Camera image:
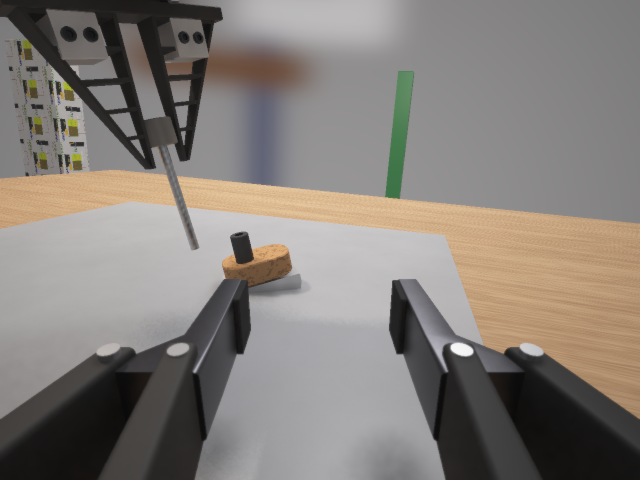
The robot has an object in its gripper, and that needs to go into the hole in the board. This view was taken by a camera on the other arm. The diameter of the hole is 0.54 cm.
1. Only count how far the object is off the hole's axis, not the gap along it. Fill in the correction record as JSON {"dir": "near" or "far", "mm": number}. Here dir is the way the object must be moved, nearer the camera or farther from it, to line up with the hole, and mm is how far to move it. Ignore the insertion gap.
{"dir": "far", "mm": 16.6}
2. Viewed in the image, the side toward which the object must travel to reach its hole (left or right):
Right
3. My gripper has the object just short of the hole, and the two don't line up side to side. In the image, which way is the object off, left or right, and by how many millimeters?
Left, 25.0 mm
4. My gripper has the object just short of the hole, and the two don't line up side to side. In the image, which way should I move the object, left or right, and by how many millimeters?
Right, 25.0 mm
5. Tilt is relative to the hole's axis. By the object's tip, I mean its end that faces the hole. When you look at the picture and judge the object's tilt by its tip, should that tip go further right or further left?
The tip should go further left.
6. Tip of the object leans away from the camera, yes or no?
No
